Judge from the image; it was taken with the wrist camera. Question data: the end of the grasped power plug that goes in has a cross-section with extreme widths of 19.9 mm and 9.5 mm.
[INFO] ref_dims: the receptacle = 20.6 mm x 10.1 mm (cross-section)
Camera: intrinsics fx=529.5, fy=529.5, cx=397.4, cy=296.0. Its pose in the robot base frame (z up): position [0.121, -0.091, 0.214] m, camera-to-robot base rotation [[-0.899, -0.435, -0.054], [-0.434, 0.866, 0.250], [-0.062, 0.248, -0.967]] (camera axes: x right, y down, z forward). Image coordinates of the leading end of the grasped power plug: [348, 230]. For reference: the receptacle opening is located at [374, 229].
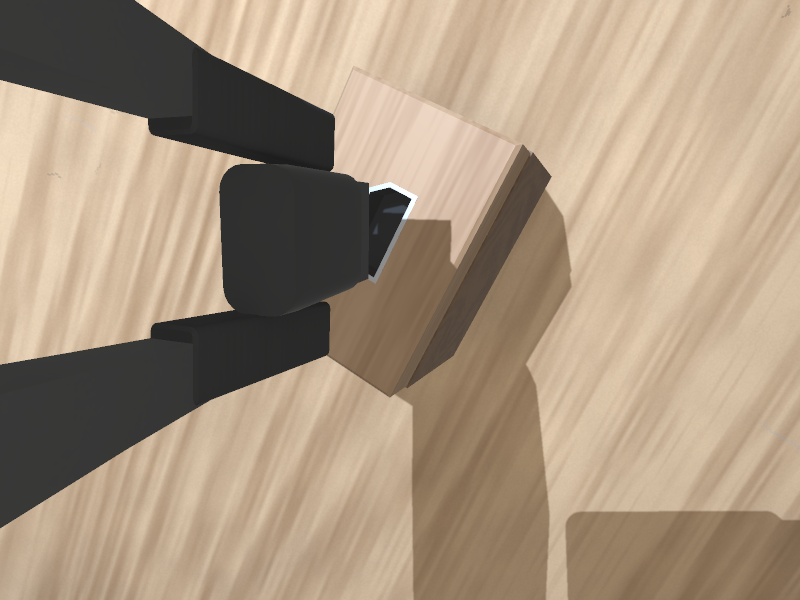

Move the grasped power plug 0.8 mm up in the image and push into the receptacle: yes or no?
No. Tilt the grasped power plug's tail end 3.8° up in the image and 6.0° farther from the camera, pivoting on its tip. Turn it 25.4° clockwise, as seen from its tail end. Then make that move, and push it straight in.

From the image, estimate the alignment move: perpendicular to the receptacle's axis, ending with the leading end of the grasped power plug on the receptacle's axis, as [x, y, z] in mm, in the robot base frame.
[0.4, -0.7, -0.1]

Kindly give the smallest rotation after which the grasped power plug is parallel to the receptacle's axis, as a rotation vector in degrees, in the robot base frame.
[1, 7, 0]

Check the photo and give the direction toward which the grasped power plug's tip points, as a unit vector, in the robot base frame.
[-0.22, -0.02, -0.97]

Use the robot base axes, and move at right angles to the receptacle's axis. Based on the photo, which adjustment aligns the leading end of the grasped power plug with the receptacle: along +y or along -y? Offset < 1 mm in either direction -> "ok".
ok

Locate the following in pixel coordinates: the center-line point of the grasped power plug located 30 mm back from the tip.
[279, 238]

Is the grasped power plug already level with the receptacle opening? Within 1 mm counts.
no

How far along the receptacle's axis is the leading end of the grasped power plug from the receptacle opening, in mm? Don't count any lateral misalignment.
14.0 mm

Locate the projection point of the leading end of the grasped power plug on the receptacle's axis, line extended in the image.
[348, 226]
